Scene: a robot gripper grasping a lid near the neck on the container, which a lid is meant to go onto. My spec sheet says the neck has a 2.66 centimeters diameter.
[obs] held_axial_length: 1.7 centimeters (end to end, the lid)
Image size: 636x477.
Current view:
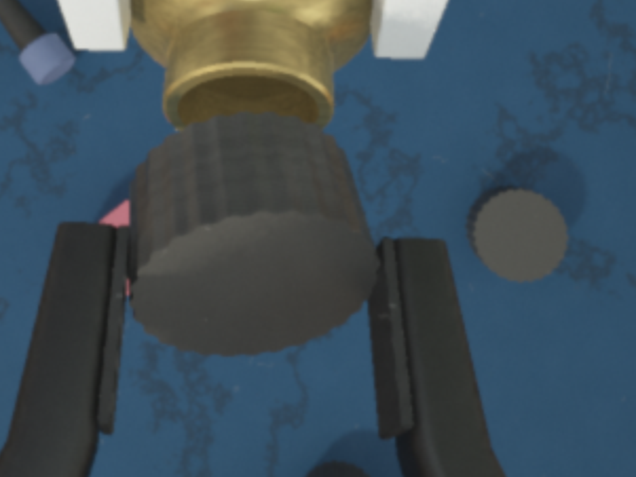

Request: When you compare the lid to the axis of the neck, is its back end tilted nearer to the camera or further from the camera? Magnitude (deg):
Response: Nearer, 16°
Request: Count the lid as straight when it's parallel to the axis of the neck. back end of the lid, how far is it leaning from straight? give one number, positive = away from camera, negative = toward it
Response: -16°
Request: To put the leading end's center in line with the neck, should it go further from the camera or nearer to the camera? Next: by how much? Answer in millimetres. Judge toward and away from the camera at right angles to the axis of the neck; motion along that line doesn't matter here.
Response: Nearer, 5.3 mm
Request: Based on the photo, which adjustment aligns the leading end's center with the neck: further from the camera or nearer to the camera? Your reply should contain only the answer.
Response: Nearer
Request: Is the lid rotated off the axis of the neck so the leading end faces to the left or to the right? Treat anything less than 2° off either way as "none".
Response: Left
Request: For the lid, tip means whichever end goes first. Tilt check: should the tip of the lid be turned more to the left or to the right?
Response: right
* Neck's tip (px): [248, 113]
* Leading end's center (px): [241, 191]
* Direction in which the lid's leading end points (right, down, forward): [-0.13, -0.63, 0.76]
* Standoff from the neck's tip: 10.7 mm
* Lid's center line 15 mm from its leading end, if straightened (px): [238, 290]
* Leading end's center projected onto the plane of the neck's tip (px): [243, 129]
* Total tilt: 18°
